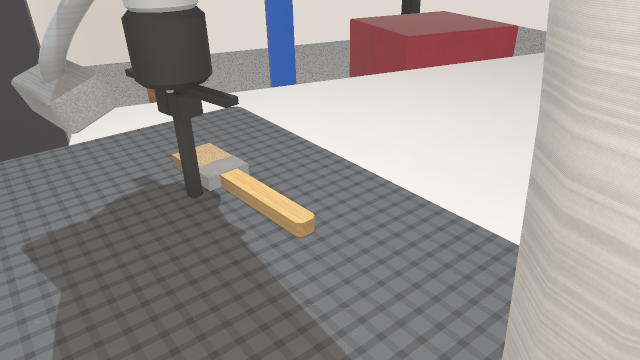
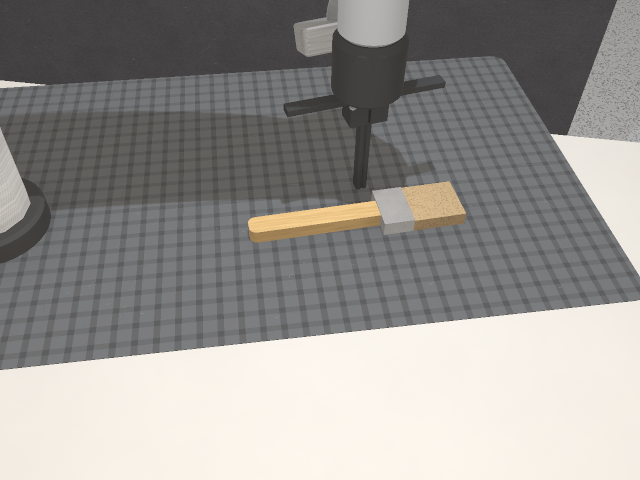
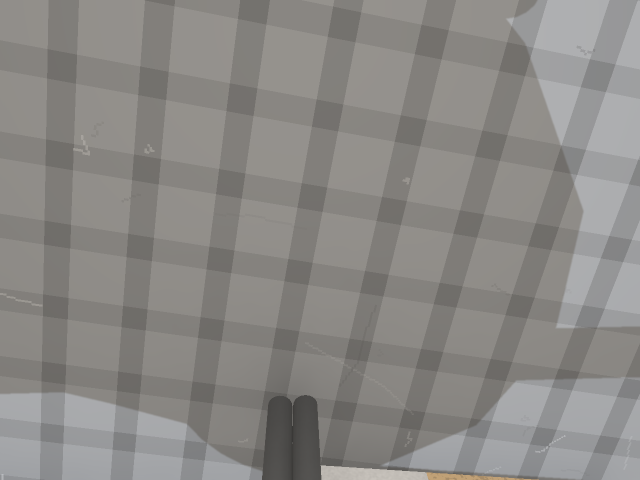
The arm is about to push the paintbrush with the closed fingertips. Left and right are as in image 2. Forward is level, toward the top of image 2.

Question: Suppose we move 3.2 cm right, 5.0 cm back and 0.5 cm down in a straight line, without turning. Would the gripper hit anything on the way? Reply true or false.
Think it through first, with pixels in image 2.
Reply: Path of the gripper's tip: [359, 185] to [399, 230]
Height above the table: 0.5 cm to 0.0 cm
After 1.3 cm, a finger hits the paintbrush at [373, 190].
Answer: true
